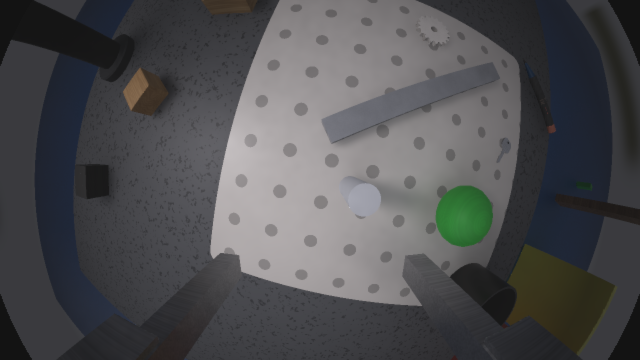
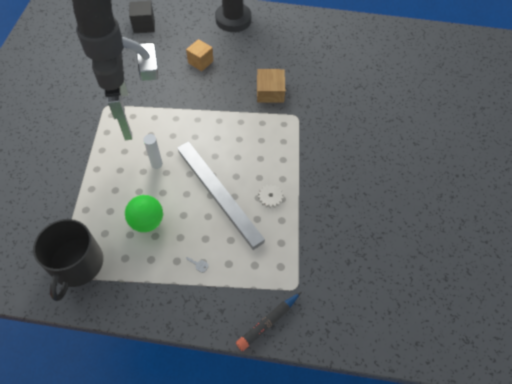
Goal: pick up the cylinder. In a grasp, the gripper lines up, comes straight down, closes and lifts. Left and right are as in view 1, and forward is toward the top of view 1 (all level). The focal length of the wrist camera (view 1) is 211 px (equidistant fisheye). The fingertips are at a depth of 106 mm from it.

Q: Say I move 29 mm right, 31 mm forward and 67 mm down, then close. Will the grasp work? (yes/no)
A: yes

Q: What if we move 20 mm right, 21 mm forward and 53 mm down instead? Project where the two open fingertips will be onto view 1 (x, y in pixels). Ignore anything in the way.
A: (288, 209) and (404, 208)

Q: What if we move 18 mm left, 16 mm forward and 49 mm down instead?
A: (241, 215) and (359, 217)

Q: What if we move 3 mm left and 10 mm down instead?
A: (243, 256) and (393, 258)

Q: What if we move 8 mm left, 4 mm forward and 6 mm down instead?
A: (232, 252) and (387, 254)

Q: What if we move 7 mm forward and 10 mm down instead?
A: (245, 247) and (398, 247)

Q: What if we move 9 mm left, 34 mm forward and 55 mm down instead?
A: (252, 192) and (370, 193)

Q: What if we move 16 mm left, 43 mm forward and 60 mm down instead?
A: (246, 180) and (360, 181)
